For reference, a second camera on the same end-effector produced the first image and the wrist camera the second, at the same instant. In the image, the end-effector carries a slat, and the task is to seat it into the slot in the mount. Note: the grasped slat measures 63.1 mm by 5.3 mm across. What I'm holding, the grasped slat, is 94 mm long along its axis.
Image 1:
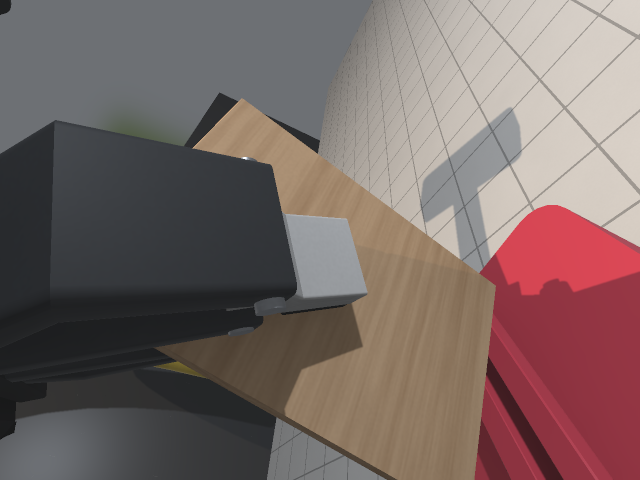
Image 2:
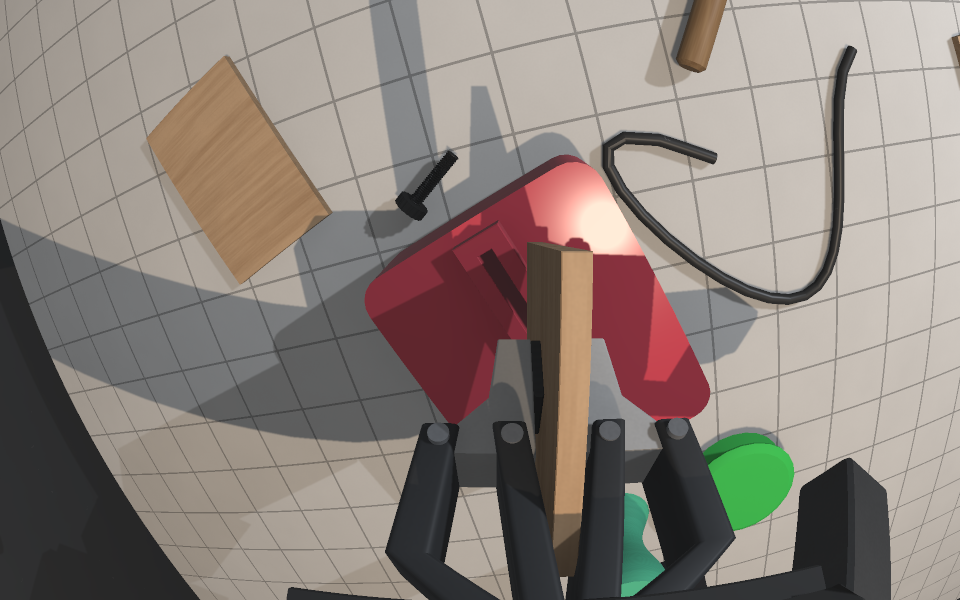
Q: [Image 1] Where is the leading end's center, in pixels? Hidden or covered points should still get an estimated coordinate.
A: [477, 382]
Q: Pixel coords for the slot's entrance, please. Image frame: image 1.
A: [500, 394]
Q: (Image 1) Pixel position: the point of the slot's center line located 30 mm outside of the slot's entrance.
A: [409, 364]
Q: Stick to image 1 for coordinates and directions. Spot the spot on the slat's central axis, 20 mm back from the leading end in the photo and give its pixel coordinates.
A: [421, 344]
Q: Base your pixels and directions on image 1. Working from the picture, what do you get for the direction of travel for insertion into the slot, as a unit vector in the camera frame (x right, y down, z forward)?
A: [0.90, 0.36, 0.25]
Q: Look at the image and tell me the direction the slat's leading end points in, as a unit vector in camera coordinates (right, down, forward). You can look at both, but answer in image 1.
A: [0.81, 0.56, 0.18]
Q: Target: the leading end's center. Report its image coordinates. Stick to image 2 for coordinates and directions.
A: [534, 332]
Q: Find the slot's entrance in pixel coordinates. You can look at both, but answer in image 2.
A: [530, 324]
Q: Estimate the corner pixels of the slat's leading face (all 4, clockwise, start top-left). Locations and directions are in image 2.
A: [527, 242], [542, 242], [540, 416], [525, 417]
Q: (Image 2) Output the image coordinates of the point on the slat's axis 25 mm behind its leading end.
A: [540, 348]
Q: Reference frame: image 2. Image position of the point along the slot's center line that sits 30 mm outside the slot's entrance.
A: [531, 361]
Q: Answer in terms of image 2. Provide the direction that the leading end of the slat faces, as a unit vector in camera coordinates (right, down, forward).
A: [0.02, -0.12, 0.99]
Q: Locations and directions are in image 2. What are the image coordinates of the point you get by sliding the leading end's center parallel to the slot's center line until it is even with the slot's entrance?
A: [534, 322]
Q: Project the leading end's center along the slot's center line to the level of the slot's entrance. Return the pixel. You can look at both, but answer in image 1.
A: [503, 390]
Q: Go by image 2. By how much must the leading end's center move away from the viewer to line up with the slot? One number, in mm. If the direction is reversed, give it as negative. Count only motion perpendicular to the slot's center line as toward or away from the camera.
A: 0.9
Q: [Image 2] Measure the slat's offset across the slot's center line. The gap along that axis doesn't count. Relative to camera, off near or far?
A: Near
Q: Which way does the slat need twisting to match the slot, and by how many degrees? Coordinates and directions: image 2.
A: Counterclockwise, 32°
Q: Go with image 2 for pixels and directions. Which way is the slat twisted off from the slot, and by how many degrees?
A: Clockwise, 32°
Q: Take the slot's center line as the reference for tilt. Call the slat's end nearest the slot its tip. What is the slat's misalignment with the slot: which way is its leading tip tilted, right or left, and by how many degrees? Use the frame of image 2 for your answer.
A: Left, 4 degrees
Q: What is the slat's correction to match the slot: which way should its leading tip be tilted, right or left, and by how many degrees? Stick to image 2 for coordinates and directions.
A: Right, 4 degrees
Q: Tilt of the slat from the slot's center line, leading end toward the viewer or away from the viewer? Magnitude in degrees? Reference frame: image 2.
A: 12 degrees away
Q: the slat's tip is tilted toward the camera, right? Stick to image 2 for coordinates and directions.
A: no
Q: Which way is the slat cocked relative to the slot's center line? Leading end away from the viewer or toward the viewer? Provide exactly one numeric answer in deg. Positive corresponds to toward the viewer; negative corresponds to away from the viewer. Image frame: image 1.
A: 1
